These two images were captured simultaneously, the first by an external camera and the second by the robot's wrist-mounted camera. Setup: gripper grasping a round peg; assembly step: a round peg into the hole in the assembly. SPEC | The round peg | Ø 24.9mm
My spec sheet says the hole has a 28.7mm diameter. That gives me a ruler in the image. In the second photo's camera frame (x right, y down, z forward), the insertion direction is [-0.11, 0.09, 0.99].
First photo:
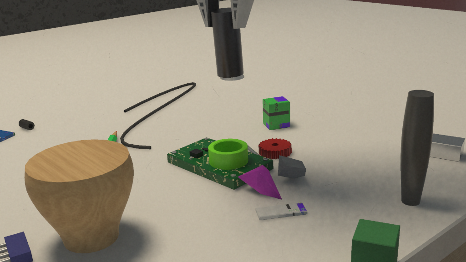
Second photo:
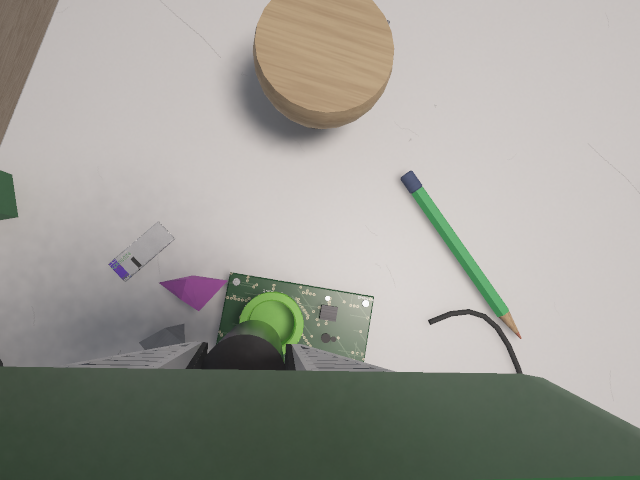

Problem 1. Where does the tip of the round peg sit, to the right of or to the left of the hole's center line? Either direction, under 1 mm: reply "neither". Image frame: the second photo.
Left

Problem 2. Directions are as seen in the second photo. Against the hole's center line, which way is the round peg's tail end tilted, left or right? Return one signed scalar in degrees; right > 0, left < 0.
1.4

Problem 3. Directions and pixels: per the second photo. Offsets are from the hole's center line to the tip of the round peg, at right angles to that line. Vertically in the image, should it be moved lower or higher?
Higher

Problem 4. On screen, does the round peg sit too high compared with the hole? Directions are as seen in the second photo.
No

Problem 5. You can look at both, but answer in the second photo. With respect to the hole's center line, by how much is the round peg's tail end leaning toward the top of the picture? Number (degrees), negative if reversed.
1.9

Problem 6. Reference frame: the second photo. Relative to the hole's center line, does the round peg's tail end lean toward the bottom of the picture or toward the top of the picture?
Up
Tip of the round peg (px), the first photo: (230, 73)
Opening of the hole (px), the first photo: (227, 146)
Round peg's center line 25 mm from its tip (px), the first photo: (228, 47)
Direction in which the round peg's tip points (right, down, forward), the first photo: [0.08, 0.92, 0.39]
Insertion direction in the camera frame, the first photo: [0.04, 0.92, 0.38]
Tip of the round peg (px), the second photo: (252, 349)
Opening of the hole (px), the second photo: (271, 324)
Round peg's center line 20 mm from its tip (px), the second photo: (250, 356)
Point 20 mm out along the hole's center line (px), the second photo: (270, 328)
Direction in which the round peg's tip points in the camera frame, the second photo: [-0.14, 0.13, 0.98]
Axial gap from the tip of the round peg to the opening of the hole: 74.2 mm
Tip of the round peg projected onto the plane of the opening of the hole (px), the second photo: (261, 327)
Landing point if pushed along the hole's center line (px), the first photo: (233, 146)

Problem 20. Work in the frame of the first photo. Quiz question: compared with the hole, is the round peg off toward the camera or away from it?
Toward it

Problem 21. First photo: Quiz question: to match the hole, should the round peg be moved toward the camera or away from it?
Away from it
